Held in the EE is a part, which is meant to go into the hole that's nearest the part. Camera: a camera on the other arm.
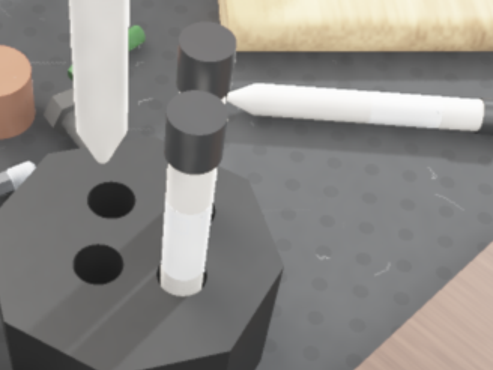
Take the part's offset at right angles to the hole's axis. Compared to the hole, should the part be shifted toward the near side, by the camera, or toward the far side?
Toward the far side, 3 mm.
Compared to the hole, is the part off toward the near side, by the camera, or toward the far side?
Toward the near side, 3 mm.
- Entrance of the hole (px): x=98, y=264
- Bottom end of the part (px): x=102, y=158
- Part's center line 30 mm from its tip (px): x=99, y=38
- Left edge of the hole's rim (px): x=72, y=264
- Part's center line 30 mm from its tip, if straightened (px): x=99, y=38
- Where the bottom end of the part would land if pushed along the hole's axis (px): x=105, y=273
